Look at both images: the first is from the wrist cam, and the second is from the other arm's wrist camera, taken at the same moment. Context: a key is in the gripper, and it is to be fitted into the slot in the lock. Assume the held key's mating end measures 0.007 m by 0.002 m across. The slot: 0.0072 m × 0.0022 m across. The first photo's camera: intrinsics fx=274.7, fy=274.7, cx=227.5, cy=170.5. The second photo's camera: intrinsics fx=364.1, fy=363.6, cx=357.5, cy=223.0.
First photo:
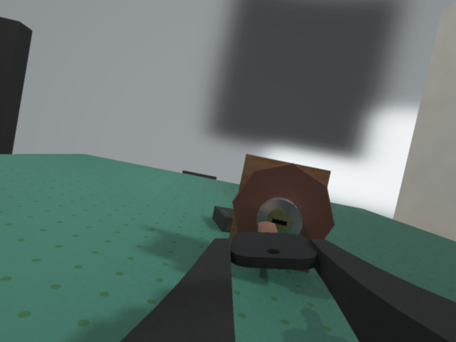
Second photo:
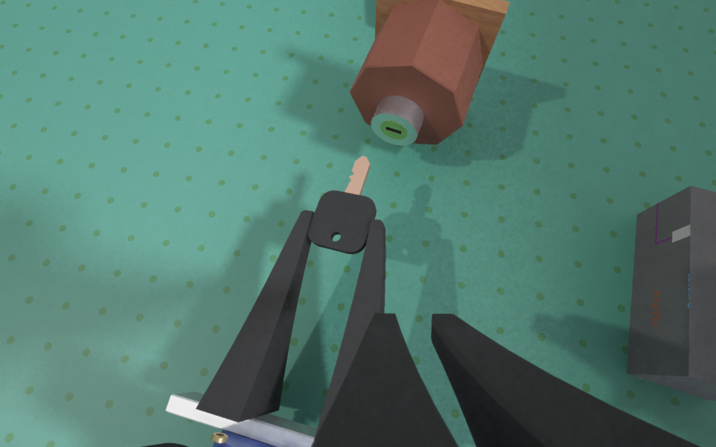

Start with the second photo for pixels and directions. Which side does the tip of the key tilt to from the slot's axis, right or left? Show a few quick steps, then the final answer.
Tip at [364, 157]
30 mm back along its center line: [342, 220]
If it were straight, that would be at [338, 218]
The difference has a component of 4.7 px right
At about 2.47 px/mm, that's 4.7 / 2.47 = 1.9 mm
Its tail end leans asin(1.9 / 30) = 4° that way, so its tip points left
Answer: Left

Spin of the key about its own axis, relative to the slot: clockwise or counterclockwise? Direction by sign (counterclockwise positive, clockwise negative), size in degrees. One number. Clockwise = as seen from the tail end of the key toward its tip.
11

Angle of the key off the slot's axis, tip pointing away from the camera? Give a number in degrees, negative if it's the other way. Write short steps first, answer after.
Tip at [364, 157]
30 mm back along its center line: [342, 220]
If it were straight, that would be at [338, 218]
The difference has a component of 0.3 px away from the camera
At about 0.8 px/mm, that's 0.3 / 0.8 = 0.4 mm
Its tail end leans asin(0.4 / 30) = 1° that way, so its tip points toward the camera
Answer: -1
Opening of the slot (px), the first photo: [279, 222]
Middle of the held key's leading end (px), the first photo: [265, 223]
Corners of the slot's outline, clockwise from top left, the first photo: [272, 218], [287, 221], [286, 226], [271, 222]
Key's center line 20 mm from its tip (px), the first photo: [268, 237]
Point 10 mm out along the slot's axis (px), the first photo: [280, 226]
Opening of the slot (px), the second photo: [393, 130]
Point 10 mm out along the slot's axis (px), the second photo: [386, 148]
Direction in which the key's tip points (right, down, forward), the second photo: [0.30, -0.90, 0.32]
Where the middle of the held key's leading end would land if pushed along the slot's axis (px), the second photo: [379, 123]
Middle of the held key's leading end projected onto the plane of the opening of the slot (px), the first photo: [265, 215]

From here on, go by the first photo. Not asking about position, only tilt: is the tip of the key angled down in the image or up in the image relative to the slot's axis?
Up
